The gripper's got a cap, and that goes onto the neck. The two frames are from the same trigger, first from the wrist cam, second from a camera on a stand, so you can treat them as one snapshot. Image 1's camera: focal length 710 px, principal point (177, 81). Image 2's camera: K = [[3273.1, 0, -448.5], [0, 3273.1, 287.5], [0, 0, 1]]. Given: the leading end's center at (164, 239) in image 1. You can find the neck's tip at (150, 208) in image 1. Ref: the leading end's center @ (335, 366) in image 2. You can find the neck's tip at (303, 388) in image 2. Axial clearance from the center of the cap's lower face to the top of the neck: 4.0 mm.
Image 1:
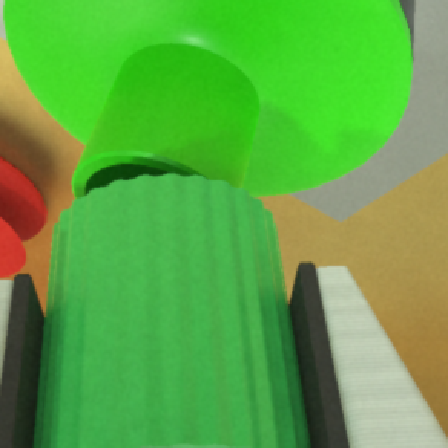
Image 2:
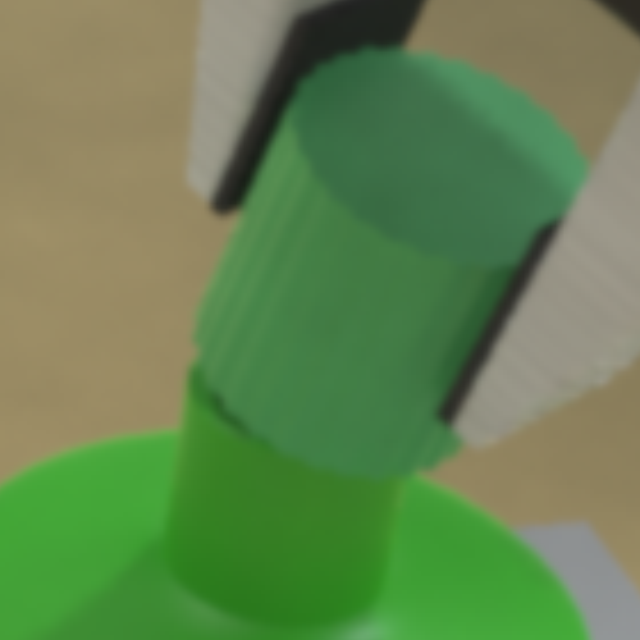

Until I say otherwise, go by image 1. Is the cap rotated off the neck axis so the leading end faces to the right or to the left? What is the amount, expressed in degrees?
16° left
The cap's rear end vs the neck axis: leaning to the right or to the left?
right
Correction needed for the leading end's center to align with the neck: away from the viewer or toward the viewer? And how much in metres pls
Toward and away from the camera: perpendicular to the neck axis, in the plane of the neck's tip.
0.001 m away
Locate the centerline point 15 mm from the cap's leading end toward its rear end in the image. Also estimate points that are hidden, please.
(168, 362)
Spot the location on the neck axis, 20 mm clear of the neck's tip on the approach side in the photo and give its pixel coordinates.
(100, 360)
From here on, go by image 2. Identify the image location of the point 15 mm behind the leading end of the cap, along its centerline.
(393, 251)
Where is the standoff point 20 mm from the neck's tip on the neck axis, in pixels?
(335, 201)
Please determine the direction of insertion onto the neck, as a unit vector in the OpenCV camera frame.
[-0.02, 0.85, 0.53]
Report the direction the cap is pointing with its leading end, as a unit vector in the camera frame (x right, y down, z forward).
[-0.17, 0.69, 0.70]
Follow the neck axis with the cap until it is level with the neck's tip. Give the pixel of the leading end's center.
(328, 402)
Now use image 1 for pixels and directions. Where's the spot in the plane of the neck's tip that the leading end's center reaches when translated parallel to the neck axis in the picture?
(173, 212)
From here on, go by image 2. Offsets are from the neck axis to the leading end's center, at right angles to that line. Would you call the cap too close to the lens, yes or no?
Yes
